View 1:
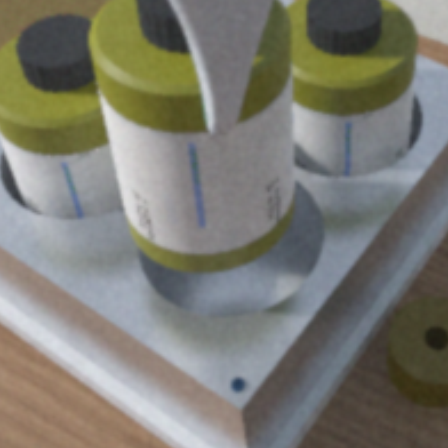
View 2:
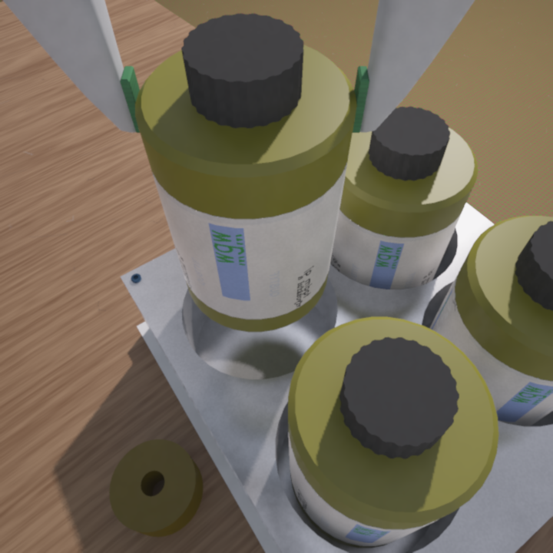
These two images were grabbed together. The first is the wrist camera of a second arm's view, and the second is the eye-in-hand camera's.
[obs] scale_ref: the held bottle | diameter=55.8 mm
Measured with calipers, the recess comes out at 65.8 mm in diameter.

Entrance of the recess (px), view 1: (232, 233)
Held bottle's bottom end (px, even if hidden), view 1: (212, 208)
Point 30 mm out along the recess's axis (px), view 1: (225, 180)
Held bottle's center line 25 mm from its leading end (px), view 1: (207, 158)
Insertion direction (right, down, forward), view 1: [-0.04, 0.73, 0.68]
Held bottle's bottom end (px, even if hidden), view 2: (257, 271)
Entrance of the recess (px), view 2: (259, 305)
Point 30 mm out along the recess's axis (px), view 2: (254, 263)
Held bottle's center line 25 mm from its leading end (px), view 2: (254, 231)
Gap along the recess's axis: 17 mm
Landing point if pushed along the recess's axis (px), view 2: (260, 294)
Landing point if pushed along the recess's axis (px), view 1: (217, 238)
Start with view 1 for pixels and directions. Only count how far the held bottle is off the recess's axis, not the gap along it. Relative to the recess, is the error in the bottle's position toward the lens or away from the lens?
Toward the lens
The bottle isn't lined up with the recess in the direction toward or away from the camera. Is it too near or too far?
Too near
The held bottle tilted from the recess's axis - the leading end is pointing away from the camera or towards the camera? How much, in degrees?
Towards, 2°
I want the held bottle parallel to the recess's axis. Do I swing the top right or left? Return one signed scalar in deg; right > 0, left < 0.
-1
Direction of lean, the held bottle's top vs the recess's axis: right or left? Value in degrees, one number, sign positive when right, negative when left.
1
